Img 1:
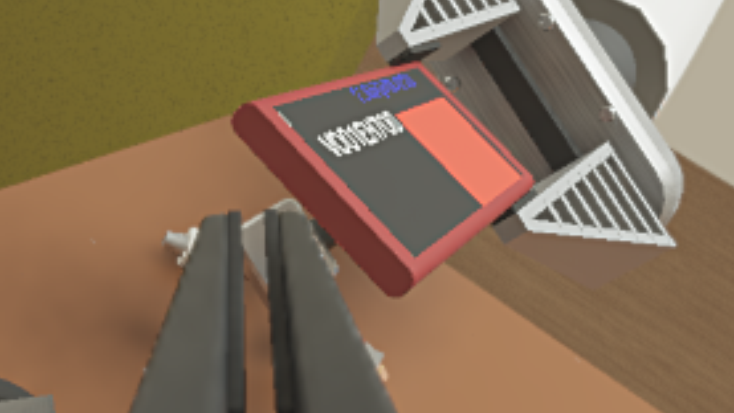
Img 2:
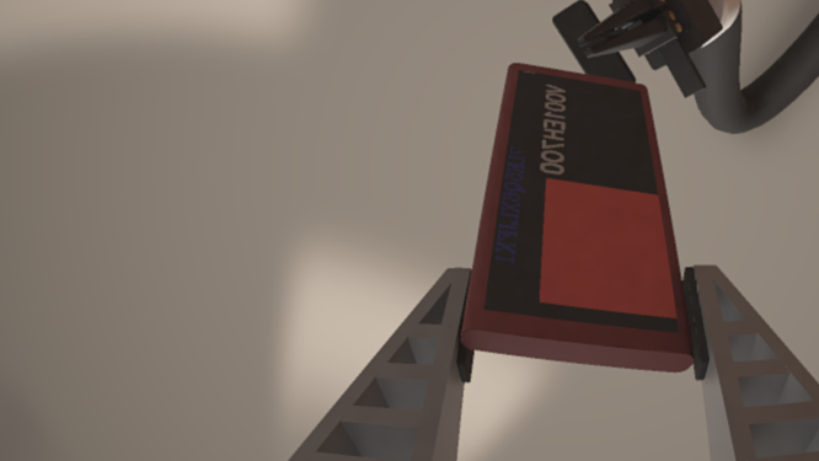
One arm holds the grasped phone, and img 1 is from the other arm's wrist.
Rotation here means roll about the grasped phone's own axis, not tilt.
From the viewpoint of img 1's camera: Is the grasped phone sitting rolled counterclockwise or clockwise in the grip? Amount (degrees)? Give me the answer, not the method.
12.0° counterclockwise

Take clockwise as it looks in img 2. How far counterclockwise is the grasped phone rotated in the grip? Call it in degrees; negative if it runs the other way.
-12.0

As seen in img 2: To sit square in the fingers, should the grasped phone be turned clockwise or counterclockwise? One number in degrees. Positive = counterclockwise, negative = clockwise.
12.0
